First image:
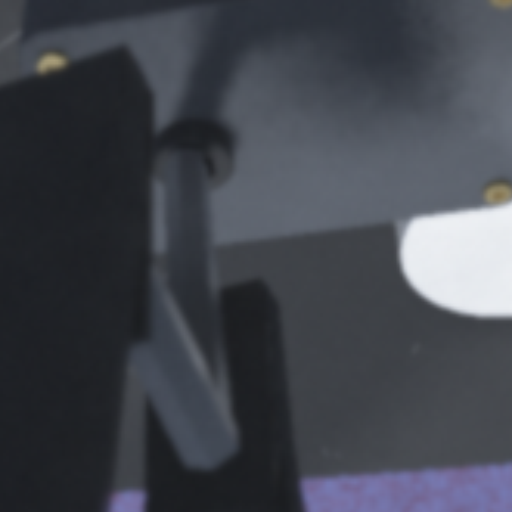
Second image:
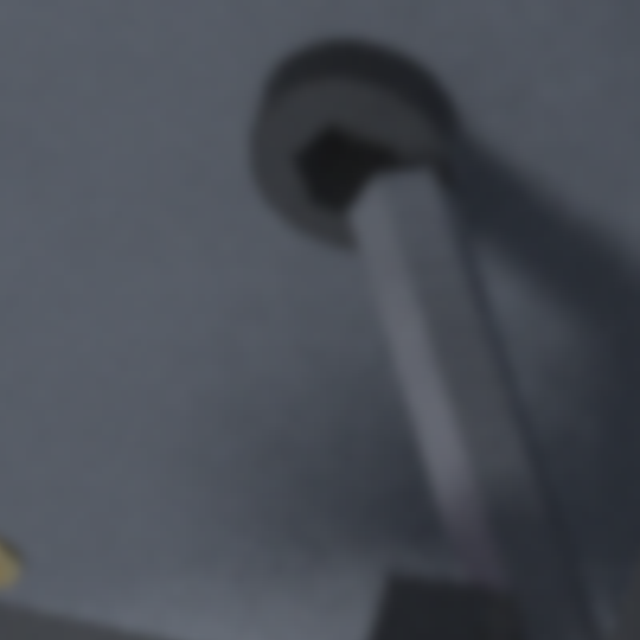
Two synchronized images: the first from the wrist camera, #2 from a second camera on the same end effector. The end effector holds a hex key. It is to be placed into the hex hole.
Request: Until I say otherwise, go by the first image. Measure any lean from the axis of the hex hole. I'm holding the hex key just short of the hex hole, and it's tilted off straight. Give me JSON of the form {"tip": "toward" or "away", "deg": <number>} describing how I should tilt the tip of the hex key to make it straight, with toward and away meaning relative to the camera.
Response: {"tip": "toward", "deg": 22}
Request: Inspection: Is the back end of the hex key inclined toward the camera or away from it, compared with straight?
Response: The back end is inclined 22° toward the camera.
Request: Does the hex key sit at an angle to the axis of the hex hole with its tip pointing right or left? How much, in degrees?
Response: 1° left
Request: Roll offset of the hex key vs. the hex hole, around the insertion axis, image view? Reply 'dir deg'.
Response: ccw 11
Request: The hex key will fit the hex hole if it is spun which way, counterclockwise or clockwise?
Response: clockwise
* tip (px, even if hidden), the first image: (185, 165)
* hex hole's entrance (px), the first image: (193, 169)
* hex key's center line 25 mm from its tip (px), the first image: (189, 239)
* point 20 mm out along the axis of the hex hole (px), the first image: (195, 266)
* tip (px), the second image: (401, 202)
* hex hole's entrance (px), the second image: (351, 173)
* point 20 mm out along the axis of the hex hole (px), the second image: (305, 382)
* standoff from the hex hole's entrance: 2 mm
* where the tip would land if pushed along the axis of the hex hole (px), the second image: (405, 180)
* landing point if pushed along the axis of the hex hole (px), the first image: (185, 155)
